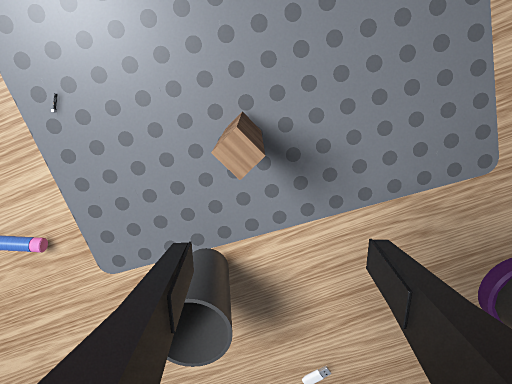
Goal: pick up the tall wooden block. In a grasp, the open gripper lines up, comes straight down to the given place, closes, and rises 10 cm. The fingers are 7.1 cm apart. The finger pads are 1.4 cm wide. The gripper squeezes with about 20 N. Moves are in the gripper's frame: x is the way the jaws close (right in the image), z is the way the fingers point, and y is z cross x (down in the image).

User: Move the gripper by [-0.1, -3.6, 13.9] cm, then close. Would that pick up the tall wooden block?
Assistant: No.

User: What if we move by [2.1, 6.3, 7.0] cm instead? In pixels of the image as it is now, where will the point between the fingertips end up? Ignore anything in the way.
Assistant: [302, 286]
